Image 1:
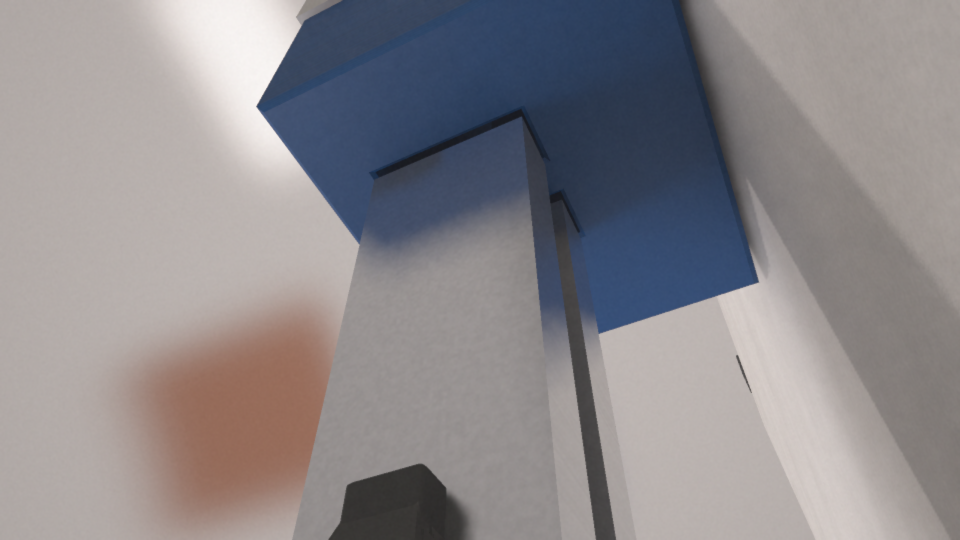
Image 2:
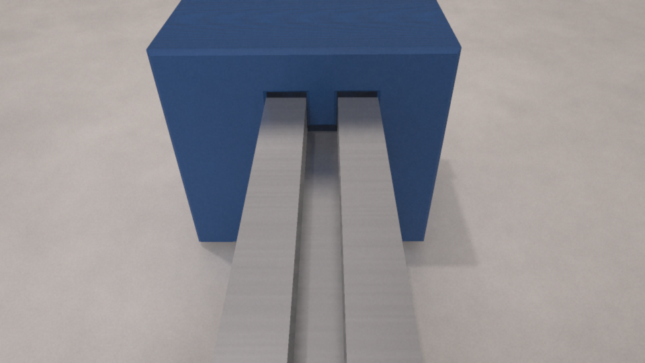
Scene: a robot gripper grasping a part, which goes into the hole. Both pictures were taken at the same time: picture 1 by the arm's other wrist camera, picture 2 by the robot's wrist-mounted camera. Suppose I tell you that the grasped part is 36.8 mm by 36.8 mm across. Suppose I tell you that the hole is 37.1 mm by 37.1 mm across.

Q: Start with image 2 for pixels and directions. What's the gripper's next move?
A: It's lined up and straight, so slide it straight in.
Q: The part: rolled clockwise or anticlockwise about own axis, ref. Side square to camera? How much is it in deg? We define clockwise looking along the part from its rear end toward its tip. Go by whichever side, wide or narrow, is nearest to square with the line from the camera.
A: 1.3 degrees anticlockwise
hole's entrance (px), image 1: (481, 205)
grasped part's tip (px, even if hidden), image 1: (481, 208)
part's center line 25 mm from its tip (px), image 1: (481, 275)
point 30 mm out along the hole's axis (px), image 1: (481, 287)
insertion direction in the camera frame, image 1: [0.00, -0.64, 0.77]
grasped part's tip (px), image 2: (322, 141)
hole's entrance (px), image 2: (322, 139)
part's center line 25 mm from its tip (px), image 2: (321, 187)
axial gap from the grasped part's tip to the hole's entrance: 1.3 mm
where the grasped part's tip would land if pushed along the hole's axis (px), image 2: (322, 139)
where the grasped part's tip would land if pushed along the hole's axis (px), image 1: (481, 205)
